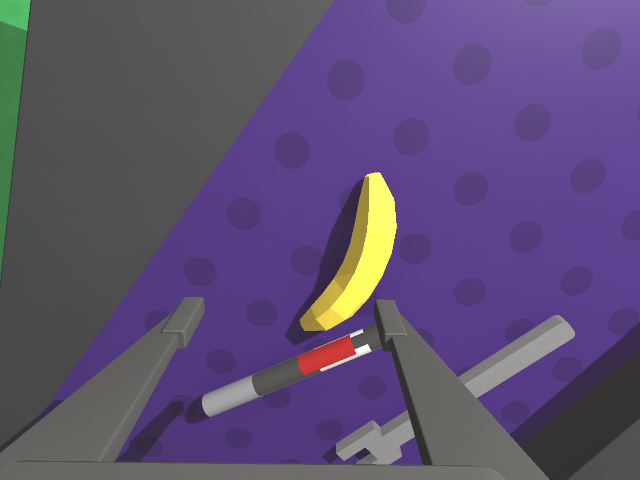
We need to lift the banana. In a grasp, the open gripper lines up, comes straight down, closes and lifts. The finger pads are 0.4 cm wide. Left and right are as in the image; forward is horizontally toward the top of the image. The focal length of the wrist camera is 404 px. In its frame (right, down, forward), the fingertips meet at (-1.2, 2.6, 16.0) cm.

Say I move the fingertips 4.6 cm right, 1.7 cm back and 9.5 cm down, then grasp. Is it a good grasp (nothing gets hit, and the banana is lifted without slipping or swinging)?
Yes
